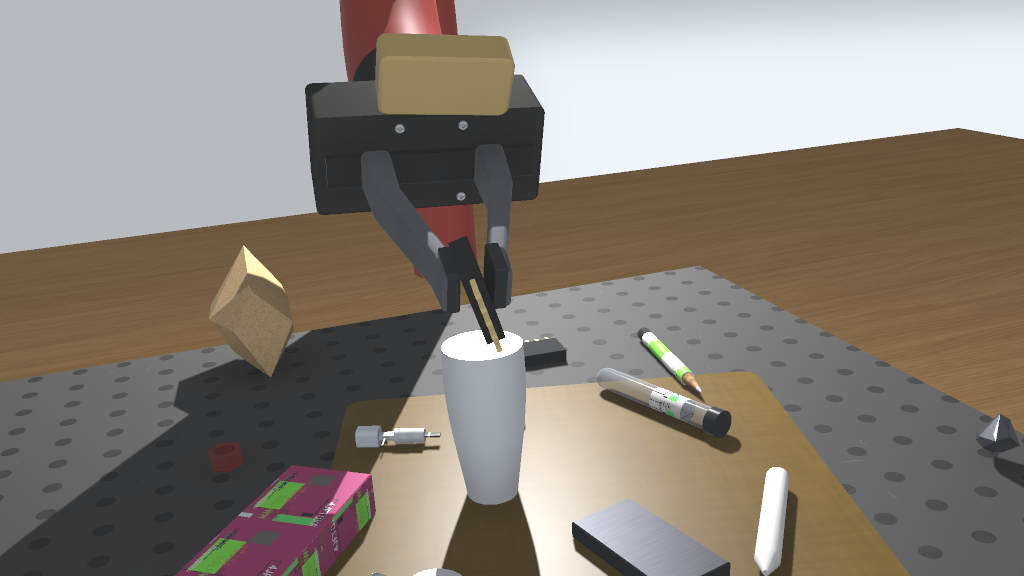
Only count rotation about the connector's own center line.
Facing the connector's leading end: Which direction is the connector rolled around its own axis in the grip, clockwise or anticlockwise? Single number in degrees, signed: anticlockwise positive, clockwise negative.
19.5

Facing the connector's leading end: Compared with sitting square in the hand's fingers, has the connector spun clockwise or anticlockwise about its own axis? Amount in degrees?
19.5° anticlockwise

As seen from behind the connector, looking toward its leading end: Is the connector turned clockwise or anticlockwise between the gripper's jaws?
clockwise
